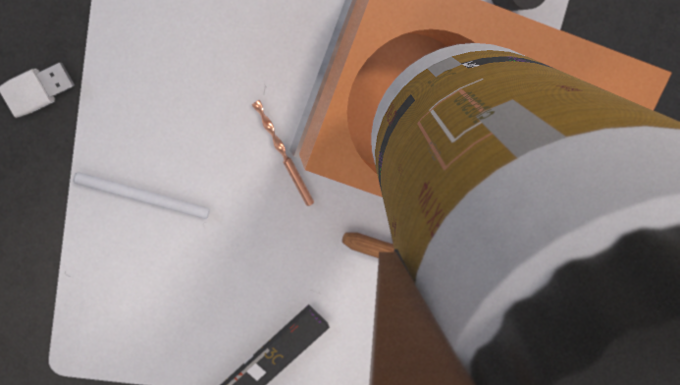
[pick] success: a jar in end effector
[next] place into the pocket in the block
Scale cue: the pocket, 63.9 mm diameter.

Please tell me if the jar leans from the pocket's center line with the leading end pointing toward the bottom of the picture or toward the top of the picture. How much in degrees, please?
10 deg up

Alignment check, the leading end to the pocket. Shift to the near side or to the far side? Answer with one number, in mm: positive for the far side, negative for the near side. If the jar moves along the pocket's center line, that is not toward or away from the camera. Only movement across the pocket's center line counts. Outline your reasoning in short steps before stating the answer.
Leading end at [463, 135], pocket at [426, 111]
Gap along the axis ≈ 49.2 mm
Pushed straight in, it lands at [420, 118]
Its miss has a component of 3.6 px to the near side
Scale that way ≈ 2.46 px/mm
Offset = 3.6 / 2.46 = 1.5 mm
Answer: 1.5

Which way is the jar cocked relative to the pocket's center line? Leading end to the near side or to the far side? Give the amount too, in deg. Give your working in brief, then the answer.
Leading end at [463, 135]
50 mm back along its center line: [513, 195]
If it were straight, that would be at [542, 165]
The difference has a component of 12.8 px to the near side
At about 4.28 px/mm, that's 12.8 / 4.28 = 3.0 mm
Its rear end leans asin(3.0 / 50) = 3° that way, so its leading end points to the far side
Answer: 3 deg to the far side
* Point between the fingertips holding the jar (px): [570, 266]
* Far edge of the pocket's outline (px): [500, 137]
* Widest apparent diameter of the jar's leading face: 179 px
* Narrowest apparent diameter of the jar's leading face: 160 px
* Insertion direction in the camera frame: [0.00, -0.18, 0.98]
